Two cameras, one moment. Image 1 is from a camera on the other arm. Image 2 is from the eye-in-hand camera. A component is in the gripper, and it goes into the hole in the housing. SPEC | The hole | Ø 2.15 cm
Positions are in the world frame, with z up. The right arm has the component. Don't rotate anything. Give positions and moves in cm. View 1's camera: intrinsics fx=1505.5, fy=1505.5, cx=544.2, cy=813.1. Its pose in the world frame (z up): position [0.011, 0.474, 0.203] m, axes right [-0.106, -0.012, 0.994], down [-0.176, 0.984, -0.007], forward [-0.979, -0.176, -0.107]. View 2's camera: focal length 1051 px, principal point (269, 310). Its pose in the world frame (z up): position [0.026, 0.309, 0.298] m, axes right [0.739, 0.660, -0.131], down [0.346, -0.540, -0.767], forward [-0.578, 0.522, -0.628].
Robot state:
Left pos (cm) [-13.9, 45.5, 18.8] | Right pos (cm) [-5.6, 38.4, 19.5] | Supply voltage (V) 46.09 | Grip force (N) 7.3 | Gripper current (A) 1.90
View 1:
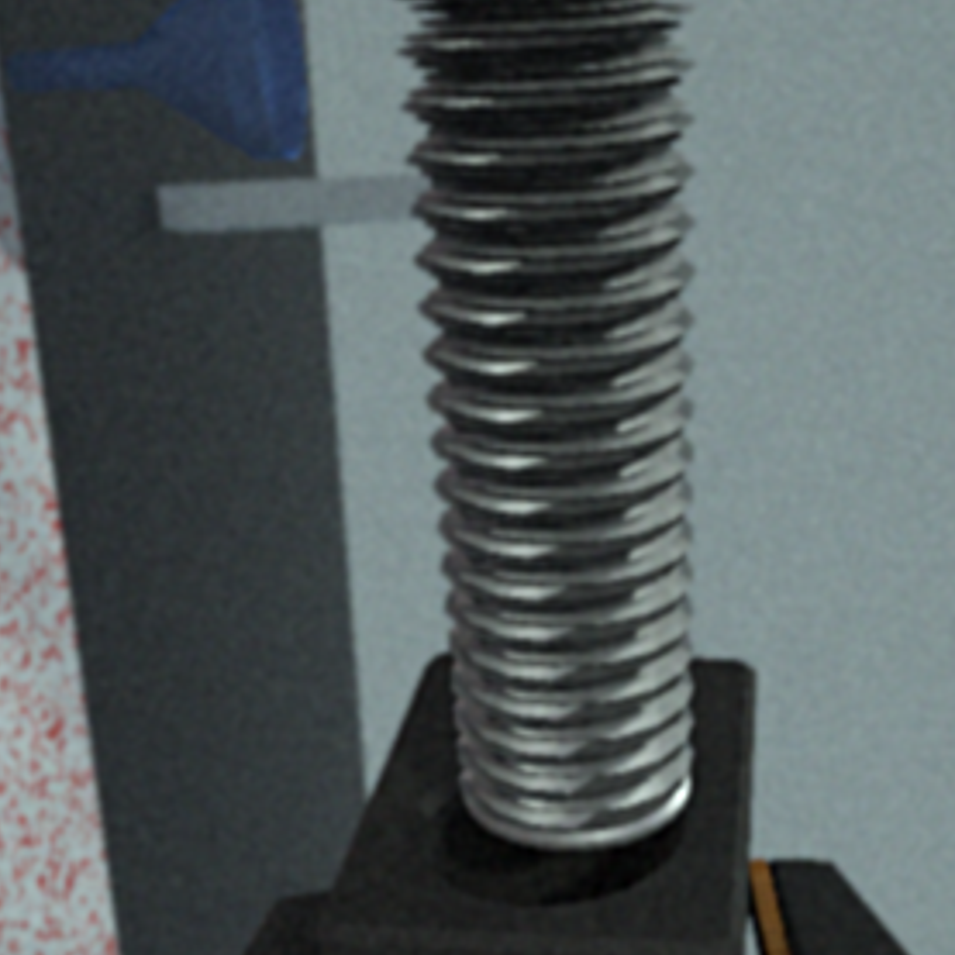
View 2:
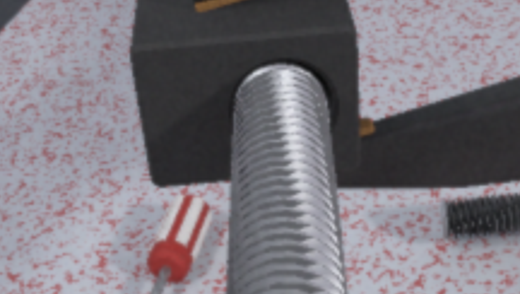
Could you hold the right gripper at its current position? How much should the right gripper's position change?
[0.0, 0.0, 0.0]

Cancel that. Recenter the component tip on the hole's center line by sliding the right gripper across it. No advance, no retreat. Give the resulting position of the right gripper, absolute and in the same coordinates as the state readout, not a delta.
[-5.6, 38.4, 19.2]
